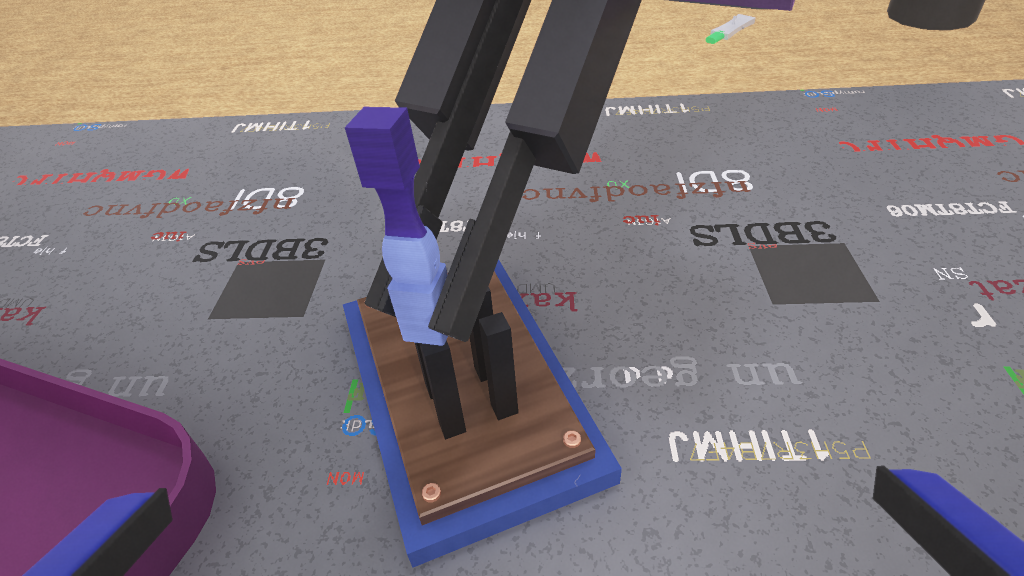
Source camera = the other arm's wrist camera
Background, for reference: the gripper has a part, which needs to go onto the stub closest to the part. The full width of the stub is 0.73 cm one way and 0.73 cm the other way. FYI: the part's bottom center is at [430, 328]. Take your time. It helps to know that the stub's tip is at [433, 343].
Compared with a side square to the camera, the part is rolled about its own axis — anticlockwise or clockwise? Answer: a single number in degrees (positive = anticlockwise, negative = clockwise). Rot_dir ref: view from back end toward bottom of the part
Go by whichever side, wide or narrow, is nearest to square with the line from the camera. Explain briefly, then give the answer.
Across its bottom, its midline runs from [410, 325] to [450, 330]
Square to the camera, that would run from [409, 333] to [451, 322]
So it's rolled about 30° clockwise
Answer: -30
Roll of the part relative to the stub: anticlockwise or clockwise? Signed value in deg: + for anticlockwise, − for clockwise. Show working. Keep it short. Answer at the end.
Across its bottom, its midline runs from [410, 325] to [450, 330]
Matched to the stub, that would run from [409, 335] to [451, 321]
So it's rolled about 35° clockwise
Answer: -35
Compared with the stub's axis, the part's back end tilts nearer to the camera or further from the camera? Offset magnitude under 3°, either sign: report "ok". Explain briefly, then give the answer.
If it were straight, the part would be seen about 44° from end-on
It's seen about 46° from end-on
Its back end leans 46 - 44 = 2° further from the camera, so its bottom points nearer to the camera
Answer: ok
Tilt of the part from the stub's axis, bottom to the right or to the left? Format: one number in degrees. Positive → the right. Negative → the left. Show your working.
Bottom at [430, 328]
50 mm back along its center line: [389, 169]
If it were straight, that would be at [395, 171]
The difference has a component of 5.2 px to the left
At about 4.63 px/mm, that's 5.2 / 4.63 = 1.1 mm
Its back end leans asin(1.1 / 50) = 1° that way, so its bottom points to the right
Answer: 1
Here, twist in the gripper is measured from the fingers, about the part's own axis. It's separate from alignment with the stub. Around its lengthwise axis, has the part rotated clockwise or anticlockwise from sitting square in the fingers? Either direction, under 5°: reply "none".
Anticlockwise
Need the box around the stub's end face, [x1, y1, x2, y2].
[418, 330, 449, 356]
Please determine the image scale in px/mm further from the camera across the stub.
2.6
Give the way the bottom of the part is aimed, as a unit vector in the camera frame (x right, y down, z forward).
[0.09, 0.74, 0.66]
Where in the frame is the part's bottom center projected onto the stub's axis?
[430, 328]
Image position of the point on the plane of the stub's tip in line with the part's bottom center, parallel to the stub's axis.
[433, 343]
